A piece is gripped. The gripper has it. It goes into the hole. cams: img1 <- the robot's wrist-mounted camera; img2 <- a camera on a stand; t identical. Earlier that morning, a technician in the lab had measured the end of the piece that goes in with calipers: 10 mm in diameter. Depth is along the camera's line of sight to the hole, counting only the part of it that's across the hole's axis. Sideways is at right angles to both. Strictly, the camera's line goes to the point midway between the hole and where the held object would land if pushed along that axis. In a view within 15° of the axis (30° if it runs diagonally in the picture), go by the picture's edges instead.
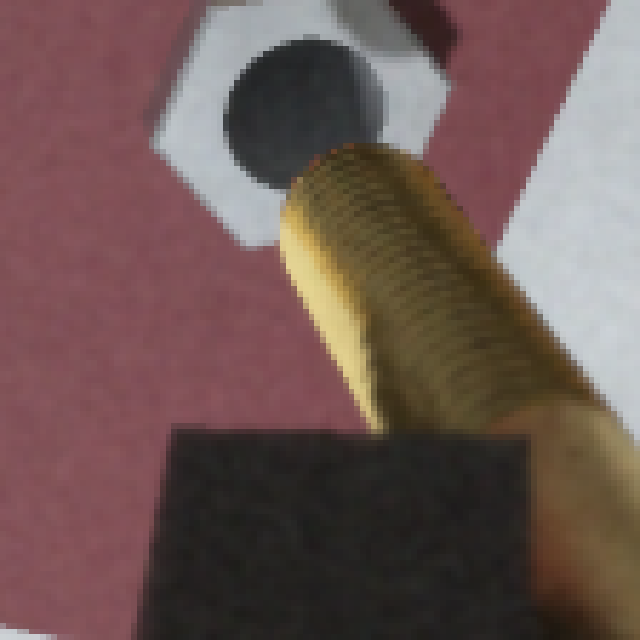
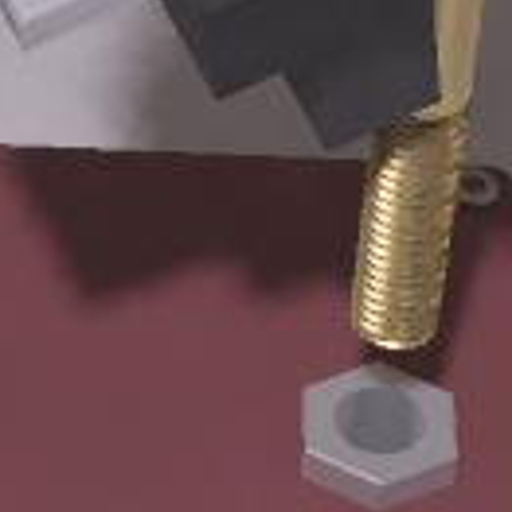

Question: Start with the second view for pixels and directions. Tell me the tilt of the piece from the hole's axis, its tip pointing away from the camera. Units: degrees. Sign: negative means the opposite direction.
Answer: -3
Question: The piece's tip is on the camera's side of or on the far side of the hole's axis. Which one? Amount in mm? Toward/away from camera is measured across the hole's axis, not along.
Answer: 0.0 mm
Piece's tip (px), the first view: (360, 220)
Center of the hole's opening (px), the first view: (305, 116)
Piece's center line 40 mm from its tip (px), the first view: (597, 590)
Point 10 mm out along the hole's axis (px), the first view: (338, 178)
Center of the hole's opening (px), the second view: (379, 420)
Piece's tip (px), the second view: (393, 321)
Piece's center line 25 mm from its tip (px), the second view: (416, 148)
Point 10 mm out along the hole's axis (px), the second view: (388, 358)
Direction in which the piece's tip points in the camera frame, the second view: [-0.02, 0.71, 0.70]
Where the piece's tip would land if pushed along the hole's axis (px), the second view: (379, 420)
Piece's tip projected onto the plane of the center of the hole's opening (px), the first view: (305, 116)
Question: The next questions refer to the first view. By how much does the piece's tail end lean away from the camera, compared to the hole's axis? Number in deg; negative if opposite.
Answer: -2
